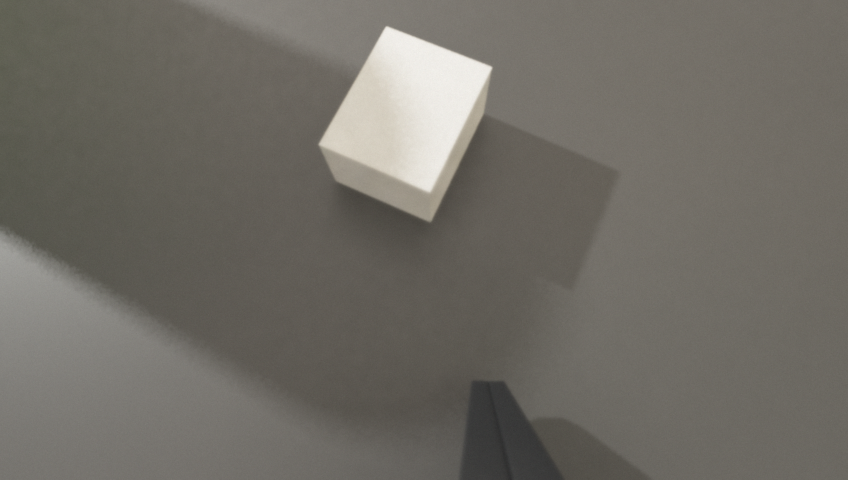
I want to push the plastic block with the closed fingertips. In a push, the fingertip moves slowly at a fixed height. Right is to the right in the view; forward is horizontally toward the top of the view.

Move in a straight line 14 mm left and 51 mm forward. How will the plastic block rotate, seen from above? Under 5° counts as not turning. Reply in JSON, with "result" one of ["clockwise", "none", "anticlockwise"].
{"result": "none"}
